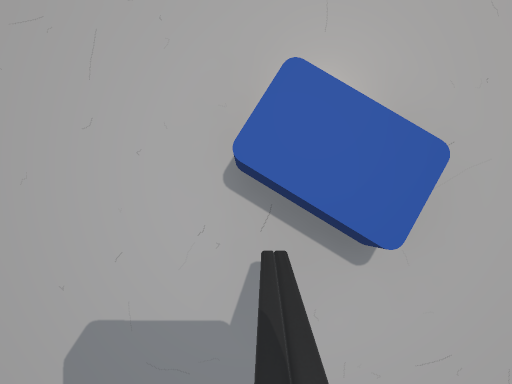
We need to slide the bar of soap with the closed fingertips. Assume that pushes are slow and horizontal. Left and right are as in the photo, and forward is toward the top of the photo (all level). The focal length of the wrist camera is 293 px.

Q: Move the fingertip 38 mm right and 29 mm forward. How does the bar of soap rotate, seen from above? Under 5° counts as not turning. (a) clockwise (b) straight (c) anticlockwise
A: c

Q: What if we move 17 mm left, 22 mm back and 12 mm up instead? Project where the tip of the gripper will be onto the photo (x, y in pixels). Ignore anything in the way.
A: [231, 320]

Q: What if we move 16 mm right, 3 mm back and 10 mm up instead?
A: [317, 267]
